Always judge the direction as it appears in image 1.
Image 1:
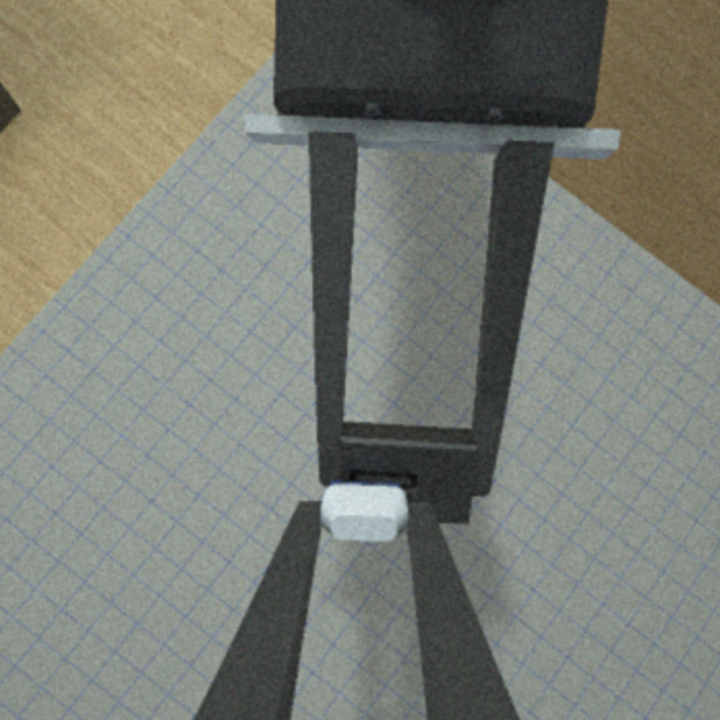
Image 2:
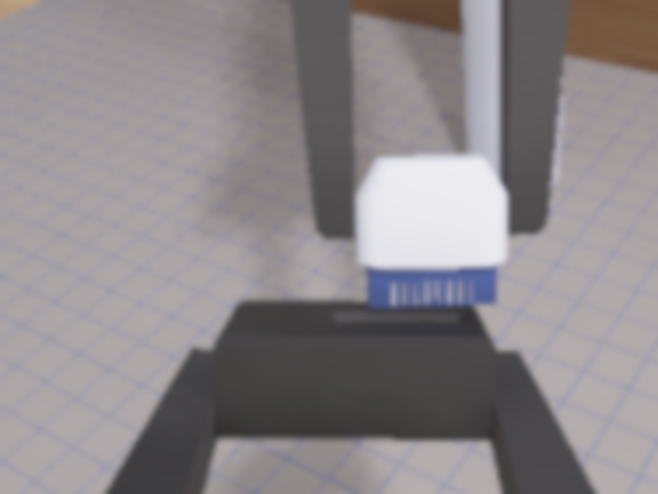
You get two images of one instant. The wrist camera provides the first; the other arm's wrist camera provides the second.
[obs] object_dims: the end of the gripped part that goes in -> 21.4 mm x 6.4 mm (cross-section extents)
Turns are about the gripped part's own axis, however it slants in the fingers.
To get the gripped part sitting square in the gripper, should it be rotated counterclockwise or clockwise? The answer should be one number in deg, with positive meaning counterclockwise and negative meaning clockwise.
+1

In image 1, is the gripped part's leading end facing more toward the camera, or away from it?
Away
